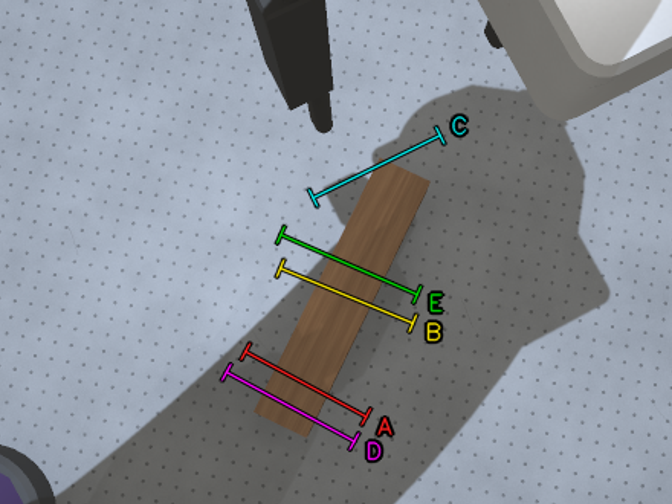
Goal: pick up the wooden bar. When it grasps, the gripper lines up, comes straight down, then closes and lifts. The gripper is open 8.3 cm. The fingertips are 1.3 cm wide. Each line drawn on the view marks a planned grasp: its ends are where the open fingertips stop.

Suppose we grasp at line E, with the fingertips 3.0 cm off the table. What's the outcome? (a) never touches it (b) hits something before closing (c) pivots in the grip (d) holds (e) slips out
a
